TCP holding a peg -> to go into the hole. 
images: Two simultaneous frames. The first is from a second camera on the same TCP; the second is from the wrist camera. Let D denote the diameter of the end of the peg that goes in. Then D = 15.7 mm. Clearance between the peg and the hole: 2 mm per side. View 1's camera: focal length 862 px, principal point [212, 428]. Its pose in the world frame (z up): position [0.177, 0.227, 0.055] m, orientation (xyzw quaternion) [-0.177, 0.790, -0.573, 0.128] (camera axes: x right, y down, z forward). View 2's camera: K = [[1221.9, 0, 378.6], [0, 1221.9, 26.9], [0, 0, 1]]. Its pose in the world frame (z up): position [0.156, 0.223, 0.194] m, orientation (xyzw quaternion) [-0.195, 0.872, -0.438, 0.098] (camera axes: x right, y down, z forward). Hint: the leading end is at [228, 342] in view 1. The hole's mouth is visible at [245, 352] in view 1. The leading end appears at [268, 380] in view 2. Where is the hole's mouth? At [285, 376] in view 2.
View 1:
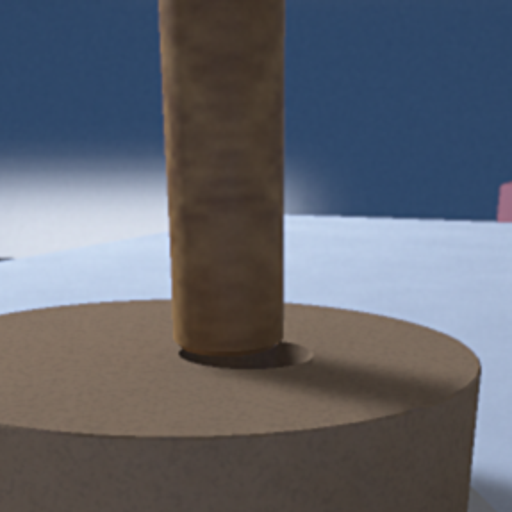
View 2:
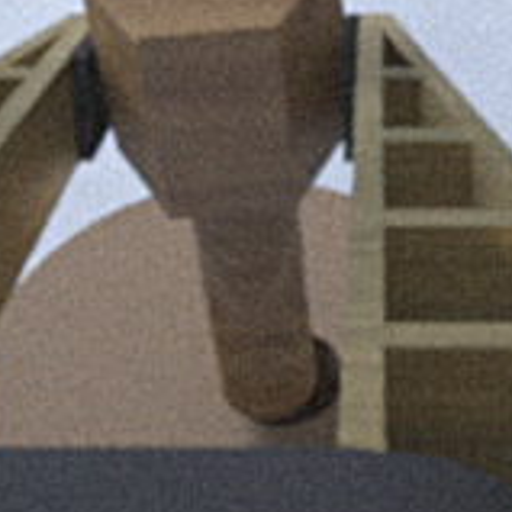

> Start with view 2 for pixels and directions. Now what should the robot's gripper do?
Swing the peg's rear end 2° away from the camera, pivoting on its leading end. Move the peg 2.8 mm right and 2.1 mm away from the camera. Then push it straight in.
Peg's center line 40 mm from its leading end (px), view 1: [222, 36]
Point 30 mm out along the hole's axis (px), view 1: [248, 136]
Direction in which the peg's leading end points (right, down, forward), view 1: [0.03, 0.94, 0.35]
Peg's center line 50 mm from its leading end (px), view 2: [237, 166]
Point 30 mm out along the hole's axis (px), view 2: [276, 251]
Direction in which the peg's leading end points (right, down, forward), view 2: [0.03, 0.77, 0.63]
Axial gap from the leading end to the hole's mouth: 2.0 mm
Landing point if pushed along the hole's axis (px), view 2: [268, 388]
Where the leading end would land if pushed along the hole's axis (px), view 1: [228, 356]
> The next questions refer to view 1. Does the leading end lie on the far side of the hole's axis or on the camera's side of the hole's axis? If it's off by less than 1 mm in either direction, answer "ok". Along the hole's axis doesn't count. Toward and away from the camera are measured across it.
Camera's side
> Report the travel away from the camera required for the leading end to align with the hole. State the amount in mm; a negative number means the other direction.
2.5
